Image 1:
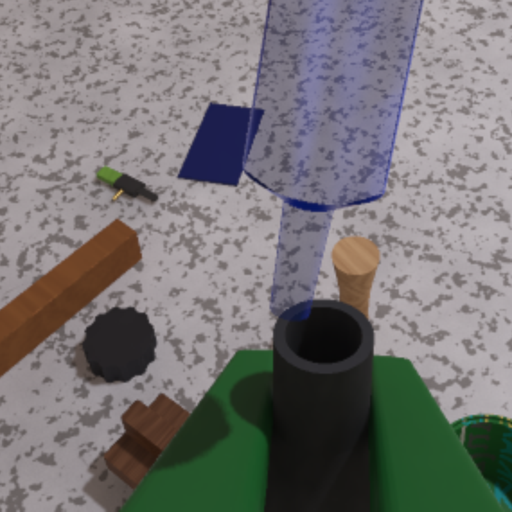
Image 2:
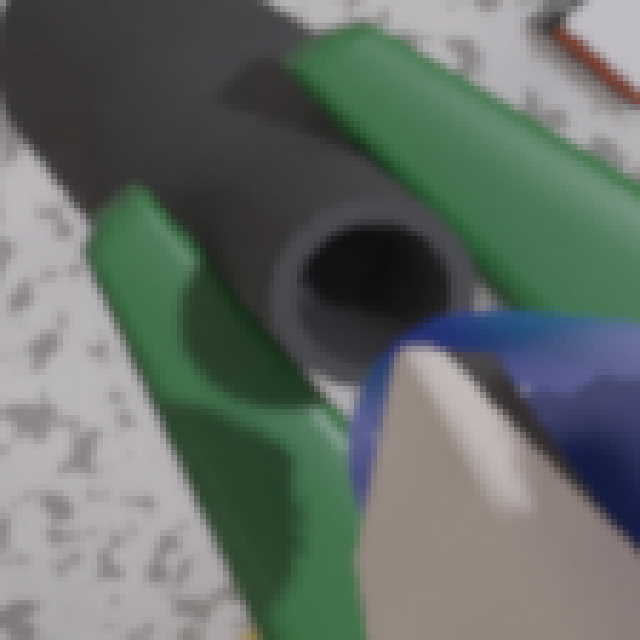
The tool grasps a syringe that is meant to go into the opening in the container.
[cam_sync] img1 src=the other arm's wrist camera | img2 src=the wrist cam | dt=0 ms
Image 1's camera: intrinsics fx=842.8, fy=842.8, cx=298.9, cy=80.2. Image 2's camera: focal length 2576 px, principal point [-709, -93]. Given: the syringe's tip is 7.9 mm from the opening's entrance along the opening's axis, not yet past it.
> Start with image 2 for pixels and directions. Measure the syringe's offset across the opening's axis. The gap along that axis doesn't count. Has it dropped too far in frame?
Yes
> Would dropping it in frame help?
No
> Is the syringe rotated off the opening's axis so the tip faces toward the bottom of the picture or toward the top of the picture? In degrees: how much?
Down, 16.2 degrees
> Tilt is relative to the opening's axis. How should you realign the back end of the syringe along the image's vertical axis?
Tilt it down
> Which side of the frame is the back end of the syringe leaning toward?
Left
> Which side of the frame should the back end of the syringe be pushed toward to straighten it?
Right
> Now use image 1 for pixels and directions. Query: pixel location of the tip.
[289, 310]
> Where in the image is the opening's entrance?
[323, 334]
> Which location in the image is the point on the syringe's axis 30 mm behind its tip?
[336, 51]
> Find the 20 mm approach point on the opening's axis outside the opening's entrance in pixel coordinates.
[328, 198]
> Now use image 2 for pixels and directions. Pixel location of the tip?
[415, 435]
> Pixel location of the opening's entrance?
[373, 294]
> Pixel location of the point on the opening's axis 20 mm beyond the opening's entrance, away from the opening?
[493, 408]
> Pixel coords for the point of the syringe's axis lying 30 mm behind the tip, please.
[590, 482]
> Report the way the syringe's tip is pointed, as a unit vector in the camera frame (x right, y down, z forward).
[0.15, 0.12, 0.98]
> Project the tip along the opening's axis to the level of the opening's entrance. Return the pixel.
[371, 389]
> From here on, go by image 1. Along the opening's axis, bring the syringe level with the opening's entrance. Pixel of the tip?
[289, 361]
